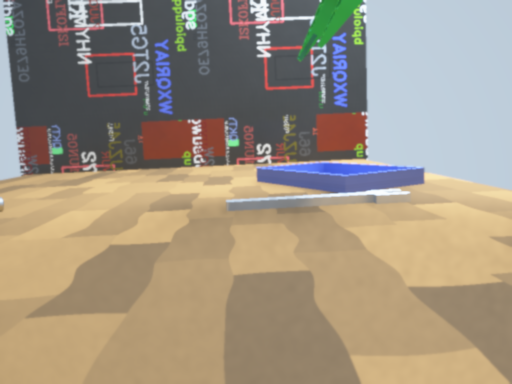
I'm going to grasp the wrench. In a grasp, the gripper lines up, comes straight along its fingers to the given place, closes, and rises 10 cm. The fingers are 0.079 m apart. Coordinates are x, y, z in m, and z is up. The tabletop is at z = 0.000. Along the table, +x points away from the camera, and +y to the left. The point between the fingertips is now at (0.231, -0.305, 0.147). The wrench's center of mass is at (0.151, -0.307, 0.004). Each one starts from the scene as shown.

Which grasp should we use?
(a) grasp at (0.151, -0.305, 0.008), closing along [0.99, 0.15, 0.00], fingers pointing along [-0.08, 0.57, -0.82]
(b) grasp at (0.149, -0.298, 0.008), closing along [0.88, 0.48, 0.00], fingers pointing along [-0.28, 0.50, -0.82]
(a)

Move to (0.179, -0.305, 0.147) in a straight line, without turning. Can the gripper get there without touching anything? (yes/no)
yes

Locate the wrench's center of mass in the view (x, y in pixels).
(325, 199)

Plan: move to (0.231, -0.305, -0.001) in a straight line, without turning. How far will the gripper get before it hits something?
About 0.131 m

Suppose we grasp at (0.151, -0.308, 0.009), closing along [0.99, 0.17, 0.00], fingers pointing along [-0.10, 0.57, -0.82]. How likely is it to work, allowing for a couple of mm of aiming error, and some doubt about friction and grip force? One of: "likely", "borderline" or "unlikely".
borderline

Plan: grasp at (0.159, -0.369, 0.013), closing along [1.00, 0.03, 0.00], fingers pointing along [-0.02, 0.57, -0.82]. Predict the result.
The fingers miss it, and close on air.

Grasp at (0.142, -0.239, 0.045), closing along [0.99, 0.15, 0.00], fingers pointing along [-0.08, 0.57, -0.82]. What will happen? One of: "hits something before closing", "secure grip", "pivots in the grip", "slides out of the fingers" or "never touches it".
never touches it

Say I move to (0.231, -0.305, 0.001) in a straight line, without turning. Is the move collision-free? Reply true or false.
false

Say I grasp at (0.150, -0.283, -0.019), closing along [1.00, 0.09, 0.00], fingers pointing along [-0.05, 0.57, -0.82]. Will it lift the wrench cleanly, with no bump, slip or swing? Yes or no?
No

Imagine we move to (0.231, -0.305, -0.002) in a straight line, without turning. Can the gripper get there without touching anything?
No
